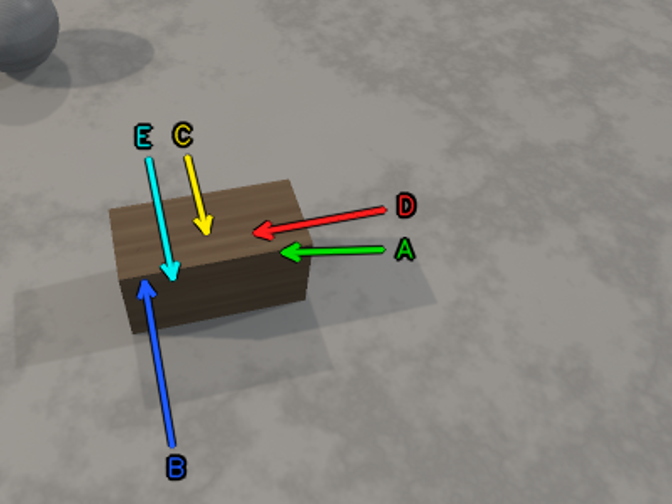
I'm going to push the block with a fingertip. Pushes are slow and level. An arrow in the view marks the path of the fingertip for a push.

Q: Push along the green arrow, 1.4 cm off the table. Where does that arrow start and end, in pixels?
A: From (381, 249) to (284, 252)

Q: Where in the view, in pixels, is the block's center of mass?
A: (210, 256)

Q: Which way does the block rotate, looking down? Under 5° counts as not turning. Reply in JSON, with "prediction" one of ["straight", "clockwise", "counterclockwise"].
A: {"prediction": "straight"}
